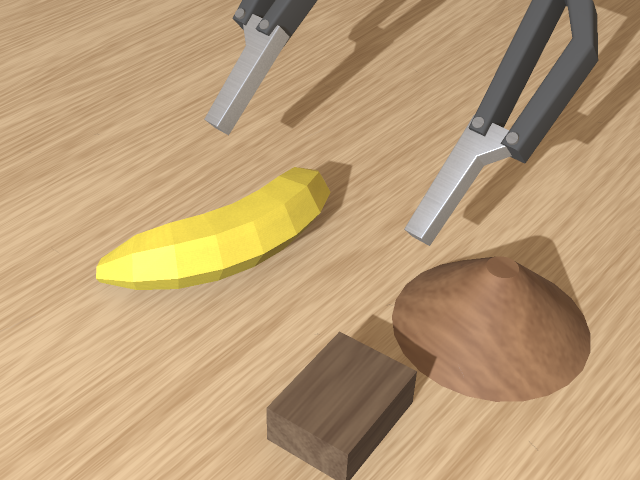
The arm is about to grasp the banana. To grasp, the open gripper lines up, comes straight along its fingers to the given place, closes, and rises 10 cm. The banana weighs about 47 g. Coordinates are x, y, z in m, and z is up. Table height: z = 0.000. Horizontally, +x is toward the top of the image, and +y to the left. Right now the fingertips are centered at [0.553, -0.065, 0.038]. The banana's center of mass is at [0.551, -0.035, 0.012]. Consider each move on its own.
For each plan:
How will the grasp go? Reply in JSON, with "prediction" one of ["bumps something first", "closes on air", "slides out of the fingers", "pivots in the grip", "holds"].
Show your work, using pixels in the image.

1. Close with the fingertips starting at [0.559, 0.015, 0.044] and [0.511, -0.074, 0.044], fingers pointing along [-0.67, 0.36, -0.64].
Open fingertips: [114, 153] and [332, 234]
Their height above the table: 0.044 m
Way in: clear.
Between the pads: nothing. They close 0.019 m to the side of it.
Answer: {"prediction": "closes on air"}

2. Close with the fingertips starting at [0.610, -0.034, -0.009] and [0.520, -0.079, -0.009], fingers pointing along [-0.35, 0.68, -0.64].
Open fingertips: [244, 184] and [340, 317]
Their height above the table: -0.009 m
Way in: a finger hits the table at [381, 290].
Answer: {"prediction": "bumps something first"}

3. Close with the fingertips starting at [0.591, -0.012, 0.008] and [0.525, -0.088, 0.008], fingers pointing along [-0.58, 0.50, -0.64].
Open fingertips: [193, 178] and [363, 280]
Their height above the table: 0.008 m
Way in: clear.
The fingers overlap it by 0.027 m from their tips.
Width at the pads: 0.029 m
Once gripped, the pads press on it head-on.
Weight: about 47 g
Center of mass: [236, 230]
The pads can hold that.
Answer: {"prediction": "holds"}

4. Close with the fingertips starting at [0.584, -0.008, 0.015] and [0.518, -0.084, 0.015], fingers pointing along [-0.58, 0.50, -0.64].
Open fingertips: [181, 174] and [354, 278]
Their height above the table: 0.015 m
Way in: clear.
The fingers overlap it by 0.020 m from their tips.
Width at the pads: 0.028 m
Once gripped, the pads press on it about 10° from head-on.
Weight: about 47 g
Center of mass: [236, 230]
The pads can hold that.
Answer: {"prediction": "holds"}

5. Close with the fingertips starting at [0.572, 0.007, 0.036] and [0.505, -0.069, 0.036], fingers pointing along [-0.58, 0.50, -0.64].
Open fingertips: [140, 153] and [319, 260]
Their height above the table: 0.036 m
Way in: clear.
Between the pads: nothing. They close 0.008 m to the side of it.
Answer: {"prediction": "closes on air"}
